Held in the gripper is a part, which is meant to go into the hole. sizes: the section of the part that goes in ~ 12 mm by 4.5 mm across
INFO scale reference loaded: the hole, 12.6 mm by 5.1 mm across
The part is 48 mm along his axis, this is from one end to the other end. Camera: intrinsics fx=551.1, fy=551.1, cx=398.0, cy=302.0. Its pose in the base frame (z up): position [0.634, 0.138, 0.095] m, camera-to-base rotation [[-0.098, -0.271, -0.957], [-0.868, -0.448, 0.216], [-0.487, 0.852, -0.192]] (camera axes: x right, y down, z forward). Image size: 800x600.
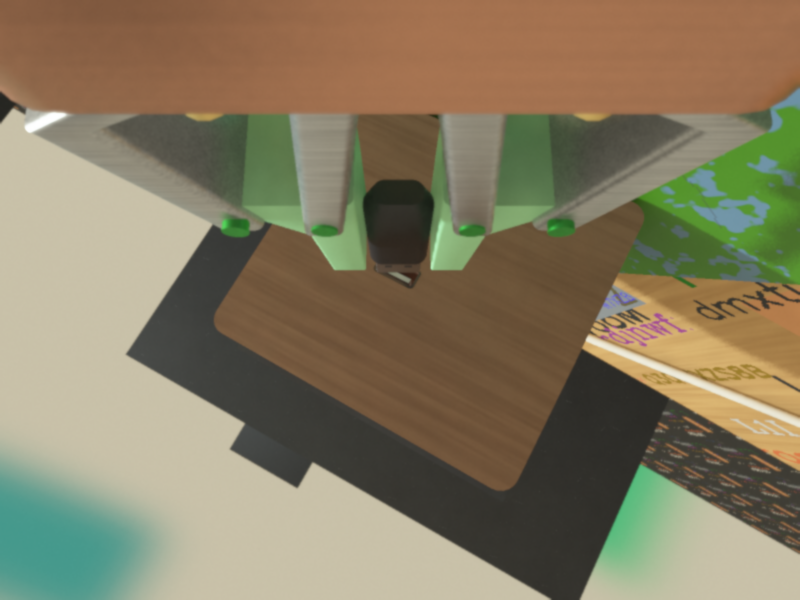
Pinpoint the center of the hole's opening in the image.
(397, 270)
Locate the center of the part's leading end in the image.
(398, 264)
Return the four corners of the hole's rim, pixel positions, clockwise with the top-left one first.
(383, 255), (419, 272), (411, 287), (375, 268)
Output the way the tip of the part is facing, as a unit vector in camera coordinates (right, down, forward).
[0.00, 0.23, 0.97]
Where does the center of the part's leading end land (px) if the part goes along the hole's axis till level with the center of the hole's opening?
(402, 279)
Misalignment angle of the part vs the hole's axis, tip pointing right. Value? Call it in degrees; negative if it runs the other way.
-4.8
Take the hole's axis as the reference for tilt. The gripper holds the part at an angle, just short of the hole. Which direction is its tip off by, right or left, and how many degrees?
Left, 4.8 degrees
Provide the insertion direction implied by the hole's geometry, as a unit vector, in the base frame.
[-1.00, 0.00, 0.00]
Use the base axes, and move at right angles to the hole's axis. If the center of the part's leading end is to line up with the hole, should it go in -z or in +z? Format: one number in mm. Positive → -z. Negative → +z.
1.7
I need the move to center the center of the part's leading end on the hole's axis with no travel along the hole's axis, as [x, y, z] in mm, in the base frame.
[0.0, 2.9, -1.7]
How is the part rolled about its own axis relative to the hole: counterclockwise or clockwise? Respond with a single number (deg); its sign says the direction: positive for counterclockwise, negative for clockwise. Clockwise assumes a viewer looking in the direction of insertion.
29.2
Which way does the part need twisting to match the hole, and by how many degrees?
Clockwise, 29.2°
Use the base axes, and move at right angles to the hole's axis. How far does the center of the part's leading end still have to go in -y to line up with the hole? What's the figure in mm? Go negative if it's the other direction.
-2.9
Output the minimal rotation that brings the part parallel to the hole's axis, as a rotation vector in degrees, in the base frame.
[0, -1, 6]
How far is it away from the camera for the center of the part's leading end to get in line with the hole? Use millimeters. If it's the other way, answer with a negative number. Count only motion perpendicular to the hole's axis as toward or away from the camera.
3.3
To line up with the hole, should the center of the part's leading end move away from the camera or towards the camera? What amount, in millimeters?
3.3 mm away
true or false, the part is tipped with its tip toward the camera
false
